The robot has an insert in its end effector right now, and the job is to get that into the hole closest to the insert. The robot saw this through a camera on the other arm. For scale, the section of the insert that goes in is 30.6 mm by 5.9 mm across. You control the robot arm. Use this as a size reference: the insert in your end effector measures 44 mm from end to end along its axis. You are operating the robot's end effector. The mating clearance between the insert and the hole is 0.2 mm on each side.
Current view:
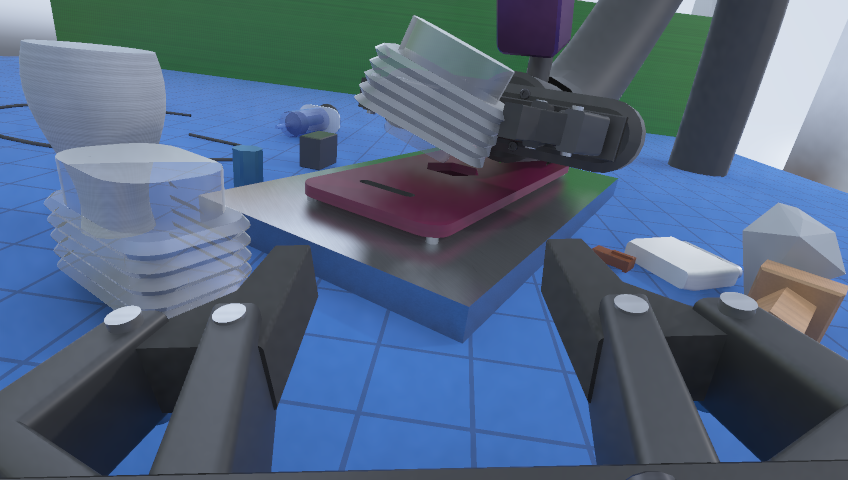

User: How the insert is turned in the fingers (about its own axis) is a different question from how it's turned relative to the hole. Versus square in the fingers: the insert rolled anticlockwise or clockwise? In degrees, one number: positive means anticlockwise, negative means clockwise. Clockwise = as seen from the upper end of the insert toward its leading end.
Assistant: 23

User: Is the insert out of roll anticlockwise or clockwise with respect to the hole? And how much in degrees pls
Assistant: anticlockwise, 22°

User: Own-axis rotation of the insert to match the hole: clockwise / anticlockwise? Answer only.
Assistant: clockwise

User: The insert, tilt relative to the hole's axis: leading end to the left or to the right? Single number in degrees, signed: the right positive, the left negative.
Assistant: -20

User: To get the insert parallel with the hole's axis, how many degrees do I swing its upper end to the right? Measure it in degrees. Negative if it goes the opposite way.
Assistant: -20

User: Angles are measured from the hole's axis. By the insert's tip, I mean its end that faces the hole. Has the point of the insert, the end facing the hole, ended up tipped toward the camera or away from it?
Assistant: Away from it

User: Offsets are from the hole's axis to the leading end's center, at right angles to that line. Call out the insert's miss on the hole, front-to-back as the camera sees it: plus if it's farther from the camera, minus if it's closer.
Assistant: -12.5 mm

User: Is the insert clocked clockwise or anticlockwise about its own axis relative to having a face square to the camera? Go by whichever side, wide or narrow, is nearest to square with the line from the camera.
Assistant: clockwise

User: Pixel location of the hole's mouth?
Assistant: x=386, y=187

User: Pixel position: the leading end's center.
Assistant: x=414, y=145

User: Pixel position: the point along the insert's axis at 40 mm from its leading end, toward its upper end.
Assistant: x=460, y=55

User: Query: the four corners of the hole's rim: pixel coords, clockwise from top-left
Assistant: x=357, y=181, x=365, y=179, x=417, y=194, x=409, y=197

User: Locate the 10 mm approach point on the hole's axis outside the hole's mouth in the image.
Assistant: x=388, y=167

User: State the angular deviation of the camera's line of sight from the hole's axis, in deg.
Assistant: 74°

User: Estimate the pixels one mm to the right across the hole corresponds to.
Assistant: 2.1

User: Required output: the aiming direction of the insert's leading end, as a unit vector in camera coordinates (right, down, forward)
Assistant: [-0.45, 0.79, 0.41]

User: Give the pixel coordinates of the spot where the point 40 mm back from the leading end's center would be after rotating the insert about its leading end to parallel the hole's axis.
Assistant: x=425, y=43

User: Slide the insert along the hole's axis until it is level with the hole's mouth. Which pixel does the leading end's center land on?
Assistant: x=408, y=198
